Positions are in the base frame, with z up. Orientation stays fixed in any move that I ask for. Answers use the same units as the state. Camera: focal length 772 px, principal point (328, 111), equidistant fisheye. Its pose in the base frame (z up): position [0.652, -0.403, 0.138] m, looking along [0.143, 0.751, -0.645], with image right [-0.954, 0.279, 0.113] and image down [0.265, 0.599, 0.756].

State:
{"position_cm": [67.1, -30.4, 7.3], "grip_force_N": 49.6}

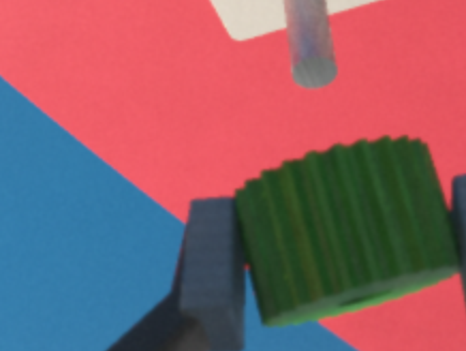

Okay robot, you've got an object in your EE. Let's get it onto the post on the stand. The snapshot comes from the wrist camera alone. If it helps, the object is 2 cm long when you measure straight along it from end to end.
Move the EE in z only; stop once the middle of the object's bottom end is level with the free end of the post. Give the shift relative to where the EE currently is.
[0.0, 0.0, -2.4]

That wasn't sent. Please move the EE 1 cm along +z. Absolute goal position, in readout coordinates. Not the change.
[67.1, -30.4, 8.3]
